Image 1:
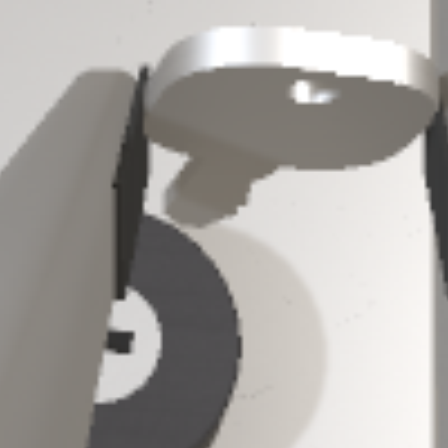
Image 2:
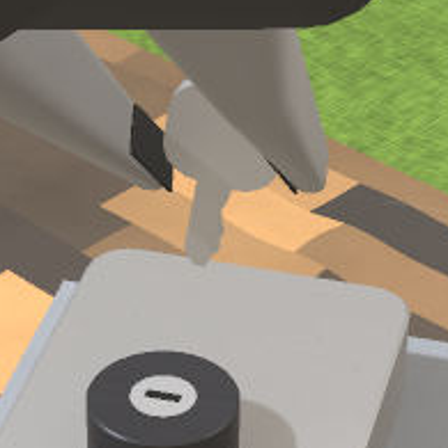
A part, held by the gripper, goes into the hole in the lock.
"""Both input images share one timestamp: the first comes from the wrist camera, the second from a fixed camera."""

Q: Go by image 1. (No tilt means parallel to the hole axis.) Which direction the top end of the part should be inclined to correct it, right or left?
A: It should be inclined to the left.
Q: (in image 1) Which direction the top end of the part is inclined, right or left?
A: It is inclined to the right.
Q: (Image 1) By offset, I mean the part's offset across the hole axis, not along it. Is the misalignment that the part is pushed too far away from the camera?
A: Yes
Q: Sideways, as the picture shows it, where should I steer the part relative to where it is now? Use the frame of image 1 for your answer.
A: Further left
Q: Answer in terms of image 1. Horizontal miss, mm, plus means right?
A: 6 mm
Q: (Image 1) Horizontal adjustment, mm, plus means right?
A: -6 mm
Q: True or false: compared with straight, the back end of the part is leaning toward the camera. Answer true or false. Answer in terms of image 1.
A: true
